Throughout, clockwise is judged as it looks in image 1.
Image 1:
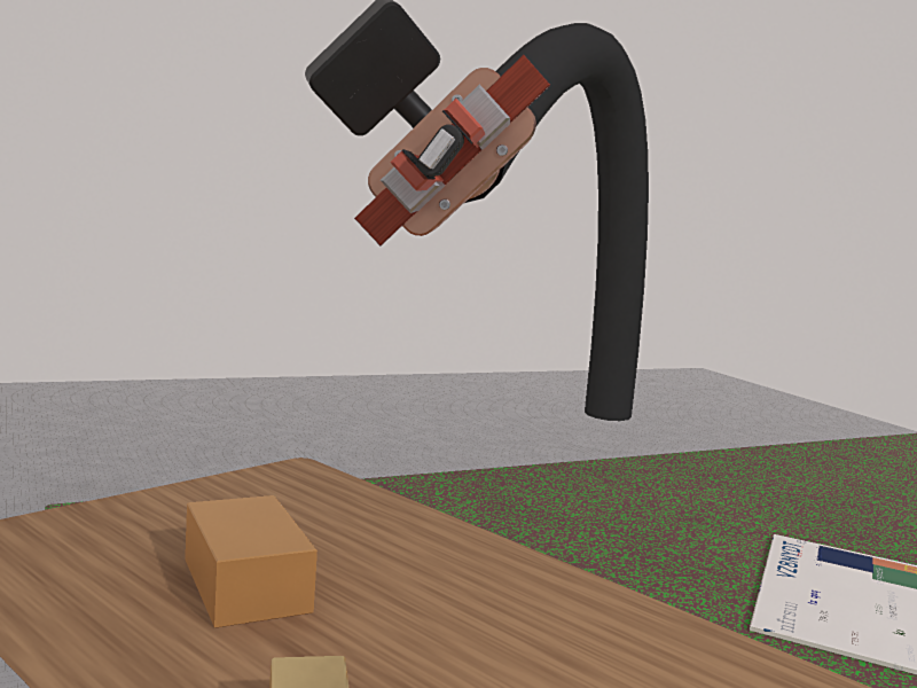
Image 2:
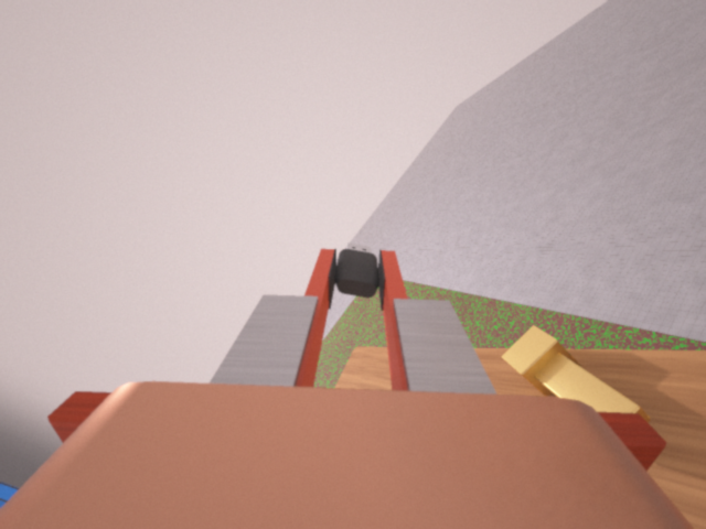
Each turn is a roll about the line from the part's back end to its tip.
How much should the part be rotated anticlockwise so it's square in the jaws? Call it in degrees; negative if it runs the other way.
-10

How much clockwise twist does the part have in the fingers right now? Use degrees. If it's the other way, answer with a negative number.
-10

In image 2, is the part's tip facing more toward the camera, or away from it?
Away
